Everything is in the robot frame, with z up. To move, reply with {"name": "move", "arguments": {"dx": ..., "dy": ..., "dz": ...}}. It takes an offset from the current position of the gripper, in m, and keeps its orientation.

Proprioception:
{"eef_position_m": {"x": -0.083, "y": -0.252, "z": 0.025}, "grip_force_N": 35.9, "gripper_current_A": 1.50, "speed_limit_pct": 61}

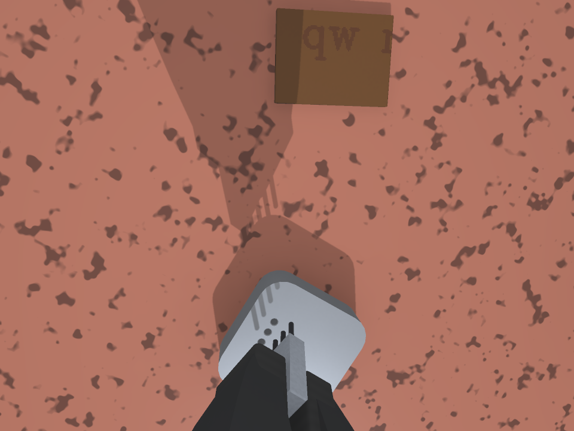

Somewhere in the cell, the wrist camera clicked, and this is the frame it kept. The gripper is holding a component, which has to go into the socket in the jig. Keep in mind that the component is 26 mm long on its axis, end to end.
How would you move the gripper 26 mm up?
{"name": "move", "arguments": {"dx": 0.000, "dy": 0.000, "dz": 0.026}}

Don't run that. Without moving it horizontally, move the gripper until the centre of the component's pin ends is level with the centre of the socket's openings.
{"name": "move", "arguments": {"dx": 0.000, "dy": 0.000, "dz": -0.006}}

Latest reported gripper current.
1.50 A
